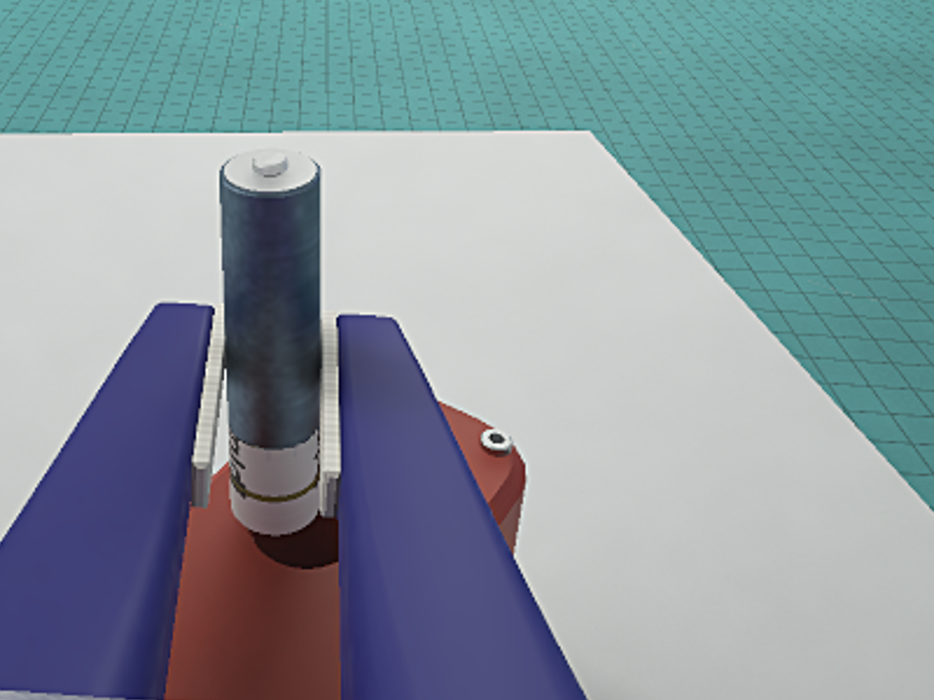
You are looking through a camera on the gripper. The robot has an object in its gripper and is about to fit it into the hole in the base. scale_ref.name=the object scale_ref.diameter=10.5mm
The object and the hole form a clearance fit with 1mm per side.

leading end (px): (275, 502)
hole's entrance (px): (303, 524)
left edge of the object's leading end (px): (232, 501)
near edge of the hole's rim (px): (301, 565)
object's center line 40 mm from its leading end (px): (270, 203)
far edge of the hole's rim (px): (305, 486)
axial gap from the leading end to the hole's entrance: 2.7 mm
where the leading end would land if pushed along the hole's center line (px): (274, 520)
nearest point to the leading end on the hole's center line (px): (304, 506)
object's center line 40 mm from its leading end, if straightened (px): (294, 201)

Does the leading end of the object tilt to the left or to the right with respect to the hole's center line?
right

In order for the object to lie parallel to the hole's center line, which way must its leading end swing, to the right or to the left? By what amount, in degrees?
left, 4°

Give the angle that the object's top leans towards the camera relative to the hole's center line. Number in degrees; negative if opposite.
1
